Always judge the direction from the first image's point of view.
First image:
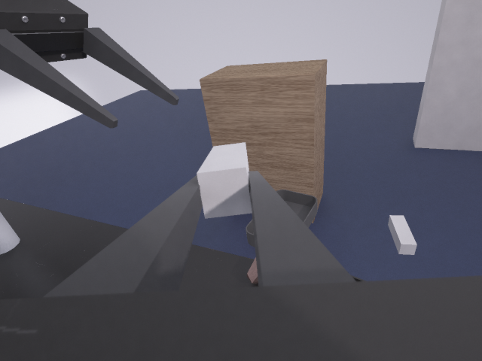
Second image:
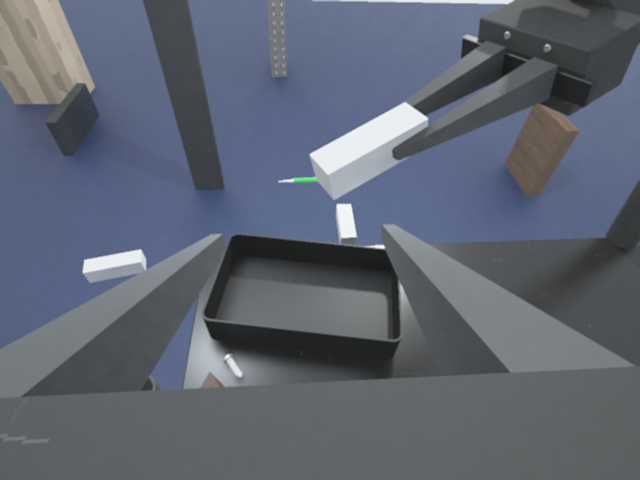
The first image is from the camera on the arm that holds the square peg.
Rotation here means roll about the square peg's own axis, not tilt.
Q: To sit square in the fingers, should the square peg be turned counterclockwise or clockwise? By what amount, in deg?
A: Clockwise, 4.2 degrees
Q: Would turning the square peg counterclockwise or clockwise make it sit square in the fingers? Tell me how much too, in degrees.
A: Clockwise, 4.2 degrees
